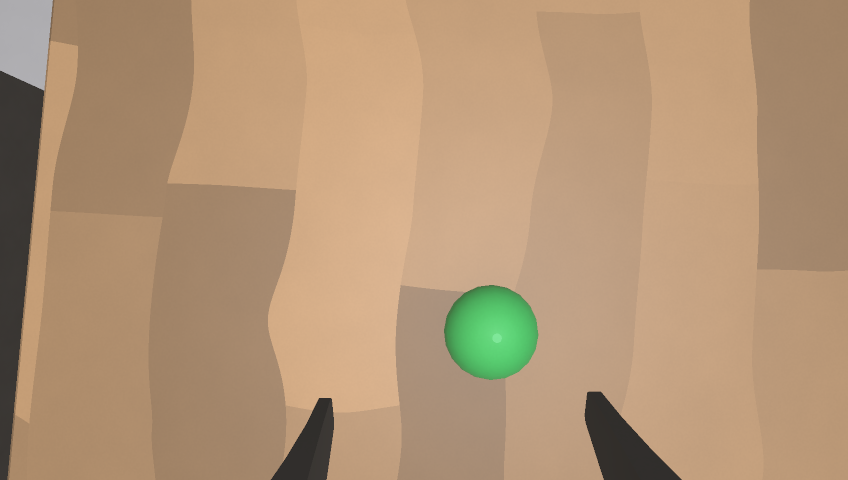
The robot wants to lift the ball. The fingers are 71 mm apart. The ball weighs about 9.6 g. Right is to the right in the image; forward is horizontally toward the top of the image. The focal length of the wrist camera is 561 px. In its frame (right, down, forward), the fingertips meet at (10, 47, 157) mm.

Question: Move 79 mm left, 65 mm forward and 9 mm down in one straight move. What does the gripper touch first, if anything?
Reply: Nothing

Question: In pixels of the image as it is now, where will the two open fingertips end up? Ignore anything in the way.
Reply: (74, 182) and (311, 177)

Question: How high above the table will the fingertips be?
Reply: 37 mm
